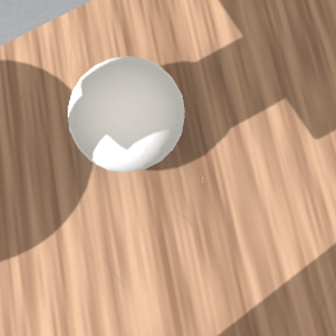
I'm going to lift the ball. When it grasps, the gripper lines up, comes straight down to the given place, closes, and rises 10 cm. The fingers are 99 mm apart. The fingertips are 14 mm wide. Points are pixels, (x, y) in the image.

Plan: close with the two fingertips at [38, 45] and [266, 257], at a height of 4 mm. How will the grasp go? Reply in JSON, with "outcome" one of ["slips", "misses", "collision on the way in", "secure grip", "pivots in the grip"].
{"outcome": "secure grip"}
